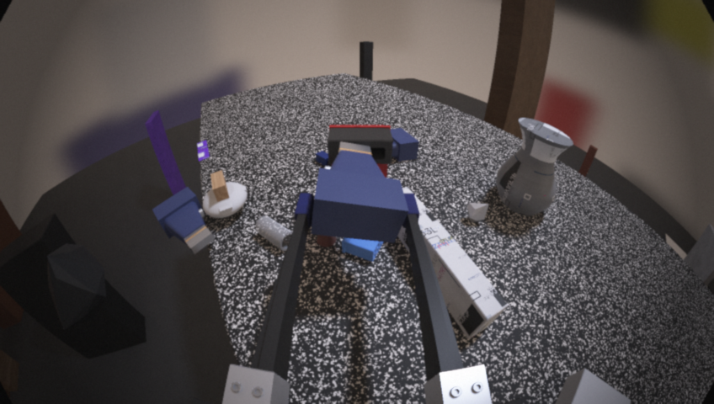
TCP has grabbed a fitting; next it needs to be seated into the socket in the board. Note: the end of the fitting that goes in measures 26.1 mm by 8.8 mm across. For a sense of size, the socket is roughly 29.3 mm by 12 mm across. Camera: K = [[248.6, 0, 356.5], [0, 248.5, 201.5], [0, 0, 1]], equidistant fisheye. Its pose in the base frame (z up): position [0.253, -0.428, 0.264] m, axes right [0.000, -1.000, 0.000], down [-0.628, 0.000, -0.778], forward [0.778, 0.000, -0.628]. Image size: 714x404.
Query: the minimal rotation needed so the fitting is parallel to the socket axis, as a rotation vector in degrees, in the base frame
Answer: [0, 1, -2]
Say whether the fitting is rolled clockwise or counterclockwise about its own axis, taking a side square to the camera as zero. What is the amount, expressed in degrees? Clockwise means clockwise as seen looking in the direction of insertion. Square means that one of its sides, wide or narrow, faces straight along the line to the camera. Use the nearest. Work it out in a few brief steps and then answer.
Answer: Across its leading end, its midline runs from [339, 146] to [368, 150]
Square to the camera, that would run from [339, 148] to [368, 147]
So it's rolled about 13° clockwise
Answer: Clockwise, 13 deg
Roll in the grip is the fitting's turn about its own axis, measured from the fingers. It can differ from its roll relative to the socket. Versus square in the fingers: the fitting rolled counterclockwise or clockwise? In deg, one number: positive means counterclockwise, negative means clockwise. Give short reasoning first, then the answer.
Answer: Across its leading end, its midline runs from [339, 146] to [368, 150]
Square in the fingers, that would run from [339, 148] to [368, 148]
So it's rolled about 11° clockwise
Answer: -11
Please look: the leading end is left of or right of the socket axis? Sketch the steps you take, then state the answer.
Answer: Leading end at [354, 148], socket at [368, 153]
Gap along the axis ≈ 2.8 mm
Pushed straight in, it lands at [354, 146]
Its miss has a component of 14.1 px left
Scale that way ≈ 1.15 px/mm
Offset = 14.1 / 1.15 = 12.3 mm
Answer: Left
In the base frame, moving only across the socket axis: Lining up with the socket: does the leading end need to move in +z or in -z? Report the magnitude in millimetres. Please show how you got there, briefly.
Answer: Move right ≈ 12.2 mm, along [0.00, -1.00, 0.04]
Move away from the camera ≈ 7.1 mm, along [0.00, -0.04, -1.00]
z: 12.2 × 0.04 + 7.1 × -1.0 = -6.6 mm
Answer: -z, 6.6 mm
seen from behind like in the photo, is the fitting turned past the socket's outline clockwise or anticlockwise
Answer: clockwise
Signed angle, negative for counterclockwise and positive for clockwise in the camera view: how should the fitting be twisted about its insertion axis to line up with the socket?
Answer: -11°
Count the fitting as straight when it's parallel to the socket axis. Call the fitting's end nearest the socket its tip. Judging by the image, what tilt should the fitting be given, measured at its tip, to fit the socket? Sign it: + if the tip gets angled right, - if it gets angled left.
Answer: 2°
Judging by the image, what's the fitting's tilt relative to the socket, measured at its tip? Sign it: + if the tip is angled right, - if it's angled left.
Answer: -2°
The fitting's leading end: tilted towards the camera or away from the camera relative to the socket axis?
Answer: Towards
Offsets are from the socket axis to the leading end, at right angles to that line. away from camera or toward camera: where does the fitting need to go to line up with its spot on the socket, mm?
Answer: away from camera, 7.1 mm
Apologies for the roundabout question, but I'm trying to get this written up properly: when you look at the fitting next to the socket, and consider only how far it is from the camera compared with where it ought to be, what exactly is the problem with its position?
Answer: It's too close to the camera
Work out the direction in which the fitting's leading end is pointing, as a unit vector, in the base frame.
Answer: [1.00, 0.03, 0.03]
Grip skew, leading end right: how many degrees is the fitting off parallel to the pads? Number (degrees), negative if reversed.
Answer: -2
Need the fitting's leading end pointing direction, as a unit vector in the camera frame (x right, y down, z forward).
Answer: [-0.03, -0.65, 0.76]
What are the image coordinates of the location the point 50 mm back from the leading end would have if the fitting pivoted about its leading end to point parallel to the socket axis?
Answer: [353, 180]
